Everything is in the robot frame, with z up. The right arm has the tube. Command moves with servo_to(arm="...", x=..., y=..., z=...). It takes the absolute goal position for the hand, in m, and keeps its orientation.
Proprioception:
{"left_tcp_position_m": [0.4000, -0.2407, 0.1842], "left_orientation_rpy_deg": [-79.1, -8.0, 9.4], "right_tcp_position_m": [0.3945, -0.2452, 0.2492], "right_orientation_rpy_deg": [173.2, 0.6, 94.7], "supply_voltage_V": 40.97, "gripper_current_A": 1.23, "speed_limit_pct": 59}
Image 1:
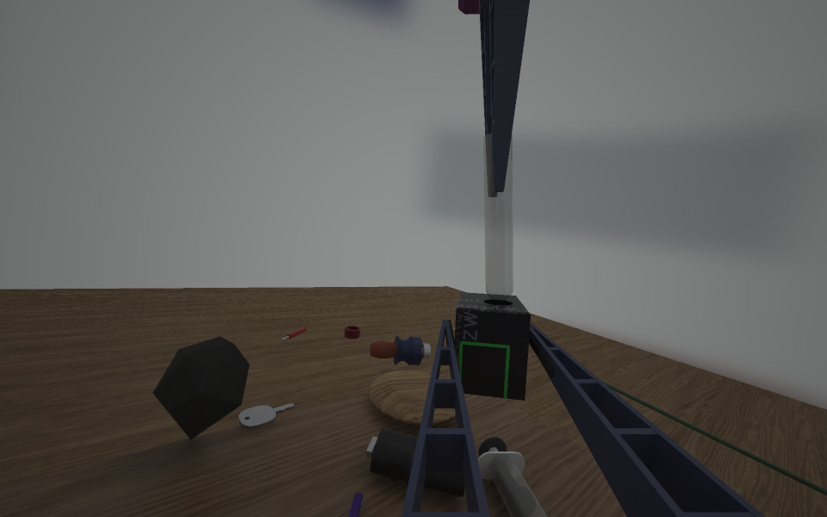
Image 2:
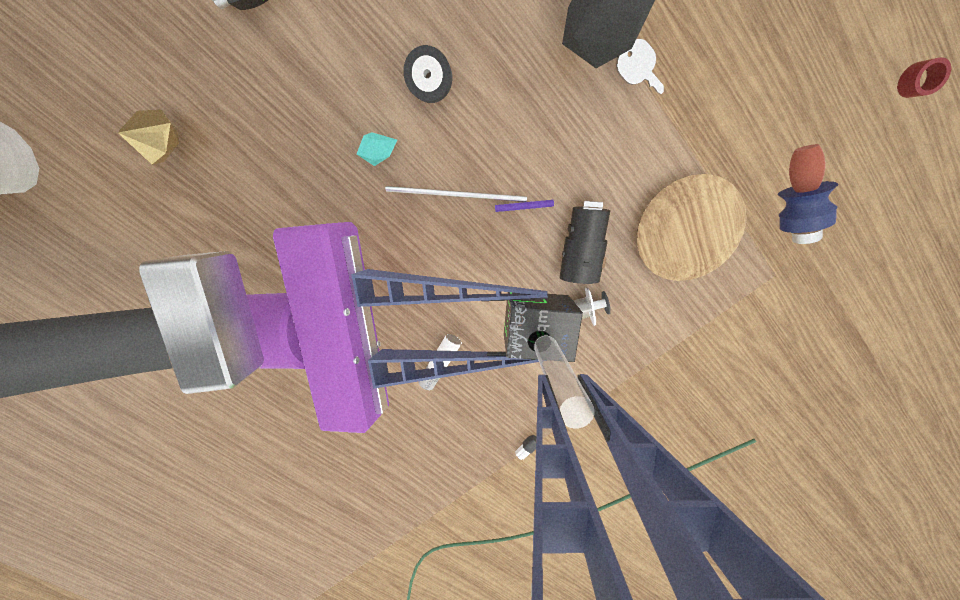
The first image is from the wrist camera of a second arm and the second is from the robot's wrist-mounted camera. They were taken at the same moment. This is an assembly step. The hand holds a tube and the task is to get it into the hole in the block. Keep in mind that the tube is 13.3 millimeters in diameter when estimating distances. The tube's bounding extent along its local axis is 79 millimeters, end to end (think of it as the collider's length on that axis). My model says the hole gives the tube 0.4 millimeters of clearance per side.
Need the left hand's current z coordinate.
0.1842
